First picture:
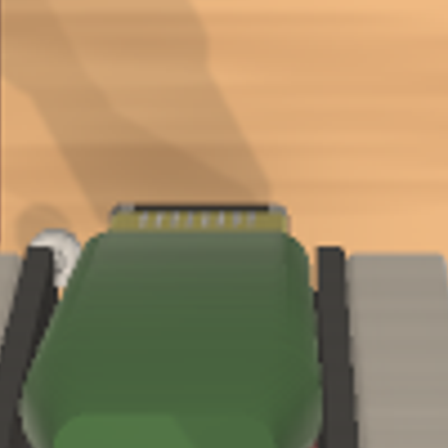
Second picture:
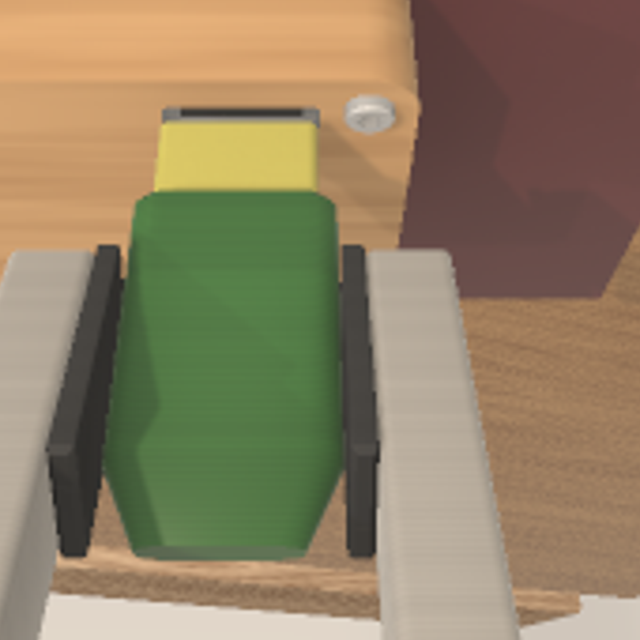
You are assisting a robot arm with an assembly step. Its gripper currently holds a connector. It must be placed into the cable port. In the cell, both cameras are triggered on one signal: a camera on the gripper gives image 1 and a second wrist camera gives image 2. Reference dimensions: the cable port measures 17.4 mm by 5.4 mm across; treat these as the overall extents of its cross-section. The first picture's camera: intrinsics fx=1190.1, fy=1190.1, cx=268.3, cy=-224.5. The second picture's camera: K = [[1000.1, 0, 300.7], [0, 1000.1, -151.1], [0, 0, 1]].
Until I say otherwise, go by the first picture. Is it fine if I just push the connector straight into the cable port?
Yes. It's lined up and straight, so slide it straight in.
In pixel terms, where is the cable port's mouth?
[198, 231]
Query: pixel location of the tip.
[199, 236]
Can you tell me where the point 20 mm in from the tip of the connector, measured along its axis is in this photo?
[184, 329]
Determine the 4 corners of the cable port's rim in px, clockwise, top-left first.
[109, 203], [288, 203], [288, 258], [109, 258]
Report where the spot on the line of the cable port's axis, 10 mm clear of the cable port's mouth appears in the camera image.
[192, 271]
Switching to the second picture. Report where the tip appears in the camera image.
[239, 132]
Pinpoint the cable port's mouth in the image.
[241, 119]
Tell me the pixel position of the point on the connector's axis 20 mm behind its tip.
[230, 323]
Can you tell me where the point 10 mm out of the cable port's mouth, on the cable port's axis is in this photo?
[237, 206]
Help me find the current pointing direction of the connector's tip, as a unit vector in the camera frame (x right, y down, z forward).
[0.00, -0.71, 0.71]
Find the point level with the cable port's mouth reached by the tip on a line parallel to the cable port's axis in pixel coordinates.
[240, 119]
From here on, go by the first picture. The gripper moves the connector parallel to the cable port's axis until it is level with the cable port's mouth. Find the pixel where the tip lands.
[200, 231]
